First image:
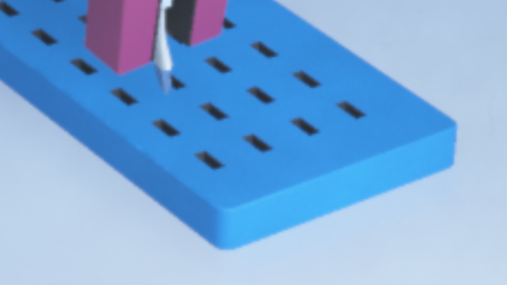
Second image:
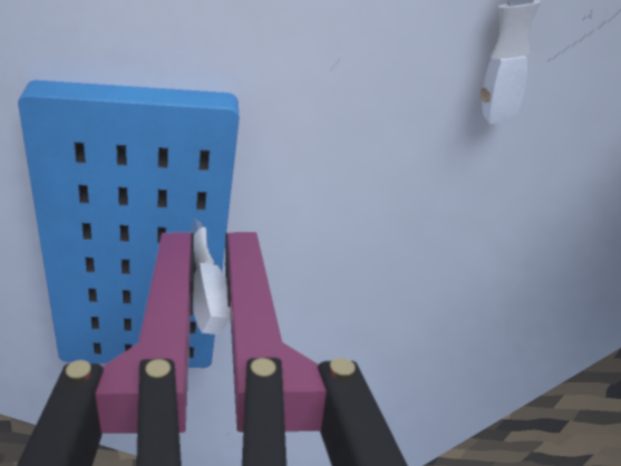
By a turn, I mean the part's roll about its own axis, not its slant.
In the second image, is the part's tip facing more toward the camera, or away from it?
away
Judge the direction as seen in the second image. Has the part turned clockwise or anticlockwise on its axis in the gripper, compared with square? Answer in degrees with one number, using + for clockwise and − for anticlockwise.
22
